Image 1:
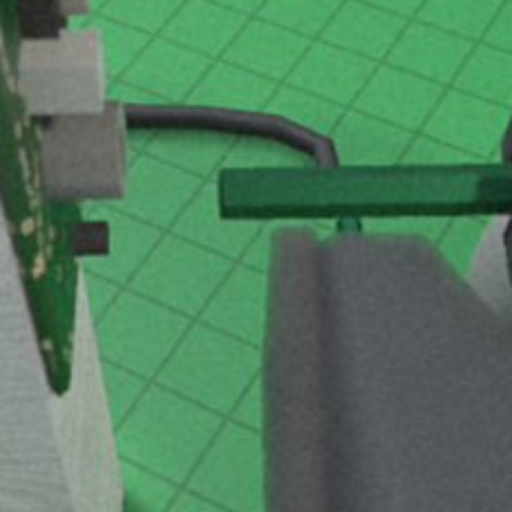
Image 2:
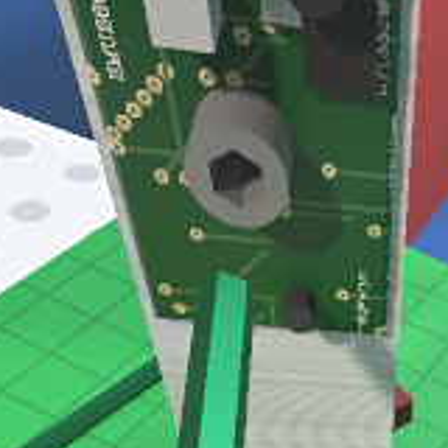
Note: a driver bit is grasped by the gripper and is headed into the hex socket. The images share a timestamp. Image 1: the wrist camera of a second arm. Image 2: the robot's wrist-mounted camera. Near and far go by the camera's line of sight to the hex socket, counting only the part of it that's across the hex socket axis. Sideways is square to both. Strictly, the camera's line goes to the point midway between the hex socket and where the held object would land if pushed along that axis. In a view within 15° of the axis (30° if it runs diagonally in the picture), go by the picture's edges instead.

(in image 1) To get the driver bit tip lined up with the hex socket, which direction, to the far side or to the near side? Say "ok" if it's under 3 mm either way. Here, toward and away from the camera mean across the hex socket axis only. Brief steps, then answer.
Image 1: tip at (218, 194), hex socket at (122, 149)
Image 2: tip at (227, 293), hex socket at (237, 179)
Let g be the gap along the axis, d the offset away from image 1's camera, and s the offset downward in image 1
s ≈ 5.1 mm
In image 1 it looks 10.9 mm out along the axis: 1.0 g + 0.09 d = 10.9
In image 2 it looks 1.0 mm across the axis (right is positive): 0.87 d - 0.49 s = 1.0
Solving: g = 10.5 mm, d = 4.0 mm
So: Near side
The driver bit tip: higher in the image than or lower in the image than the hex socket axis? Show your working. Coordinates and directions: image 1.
Tip at (218, 194), hex socket at (122, 149)
Gap along the axis ≈ 10.6 mm
Pushed straight in, it lands at (127, 196)
Its miss has a component of 46.4 px toward the bottom of the picture
Scale that way ≈ 9.04 px/mm
Offset = 46.4 / 9.04 = 5.1 mm
So: Lower
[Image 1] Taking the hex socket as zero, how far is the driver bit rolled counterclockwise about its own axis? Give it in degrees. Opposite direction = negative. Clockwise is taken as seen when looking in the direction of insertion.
9
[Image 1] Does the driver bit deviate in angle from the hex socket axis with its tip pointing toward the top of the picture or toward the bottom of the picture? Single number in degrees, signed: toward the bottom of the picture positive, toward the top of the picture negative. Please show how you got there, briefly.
Tip at (218, 194)
30 mm back along its center line: (477, 189)
If it were straight, that would be at (480, 188)
The difference has a component of 1.4 px toward the bottom of the picture
At about 8.84 px/mm, that's 1.4 / 8.84 = 0.2 mm
Its back end leans asin(0.2 / 30) = 0° that way
So: 0
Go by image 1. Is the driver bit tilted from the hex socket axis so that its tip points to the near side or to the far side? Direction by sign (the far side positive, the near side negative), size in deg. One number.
-3
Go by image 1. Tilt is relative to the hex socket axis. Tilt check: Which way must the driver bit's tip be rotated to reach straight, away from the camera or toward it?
The tip must be rotated 3° away from the camera.
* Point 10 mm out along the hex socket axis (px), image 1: (212, 147)
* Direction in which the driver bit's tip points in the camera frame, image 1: [-1.00, 0.02, -0.03]
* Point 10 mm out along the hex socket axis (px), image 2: (227, 234)
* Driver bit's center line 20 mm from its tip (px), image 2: (213, 432)
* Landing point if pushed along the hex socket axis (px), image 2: (236, 235)
